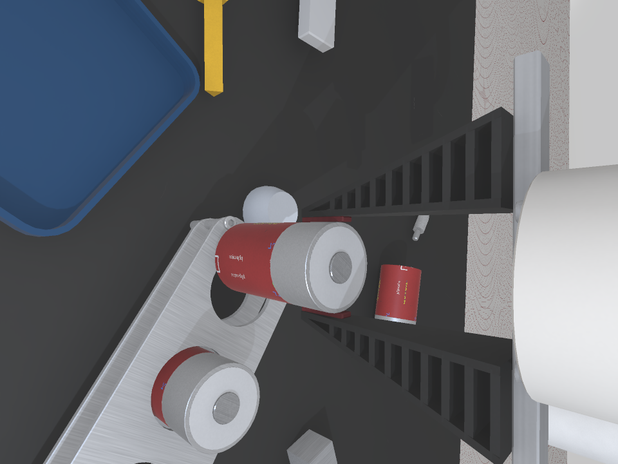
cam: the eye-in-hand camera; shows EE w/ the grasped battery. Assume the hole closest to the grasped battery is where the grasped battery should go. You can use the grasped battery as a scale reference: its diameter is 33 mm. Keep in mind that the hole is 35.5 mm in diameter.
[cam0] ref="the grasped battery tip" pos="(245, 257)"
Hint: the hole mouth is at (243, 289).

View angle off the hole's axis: 35°
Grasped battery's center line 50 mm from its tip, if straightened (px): (320, 260)
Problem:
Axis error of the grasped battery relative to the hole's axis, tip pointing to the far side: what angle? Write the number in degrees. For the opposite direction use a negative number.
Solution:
1
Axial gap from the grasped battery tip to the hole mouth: 2.8 mm
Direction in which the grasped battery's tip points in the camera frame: [-0.68, -0.01, 0.73]
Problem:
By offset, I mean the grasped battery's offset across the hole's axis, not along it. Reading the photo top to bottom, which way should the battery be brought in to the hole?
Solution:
Toward the bottom
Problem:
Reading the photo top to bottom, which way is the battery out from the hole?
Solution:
Toward the top
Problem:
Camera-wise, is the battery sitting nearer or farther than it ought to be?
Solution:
nearer
